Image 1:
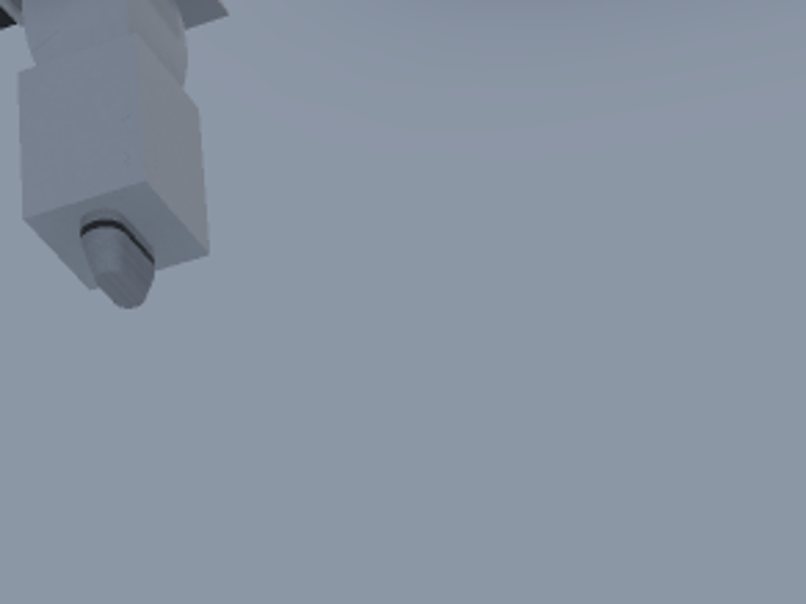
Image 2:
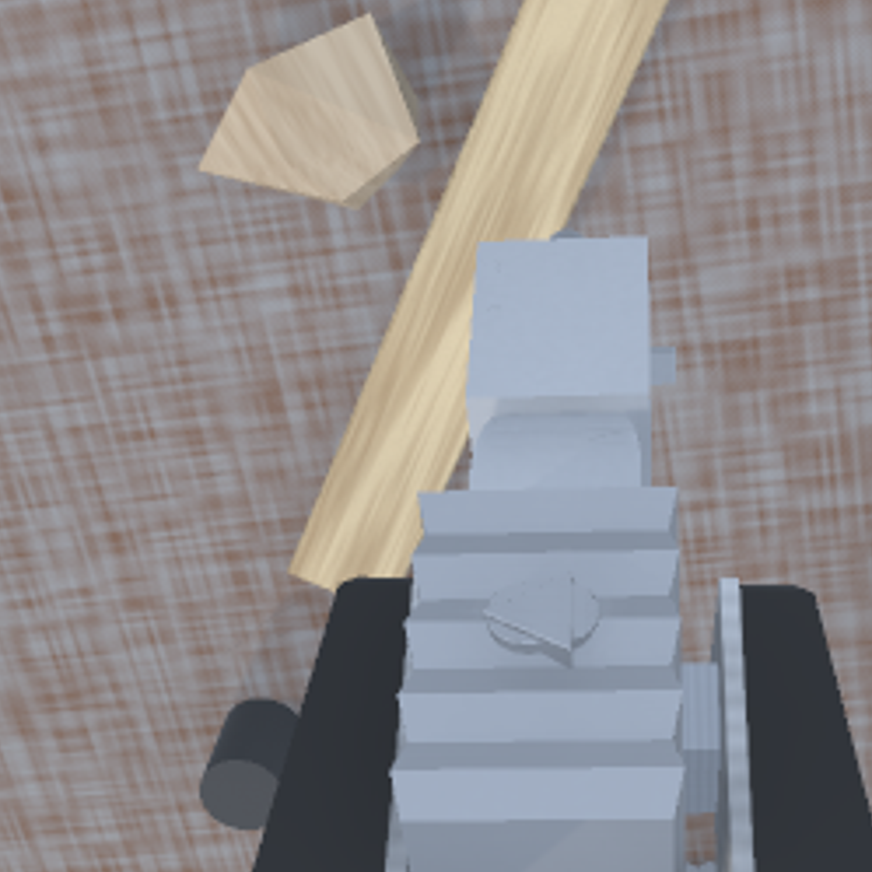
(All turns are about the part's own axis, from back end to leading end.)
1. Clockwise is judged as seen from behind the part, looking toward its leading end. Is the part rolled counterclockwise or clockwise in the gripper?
Counterclockwise
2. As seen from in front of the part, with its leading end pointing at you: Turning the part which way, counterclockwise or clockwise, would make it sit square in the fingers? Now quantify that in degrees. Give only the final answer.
3° counterclockwise
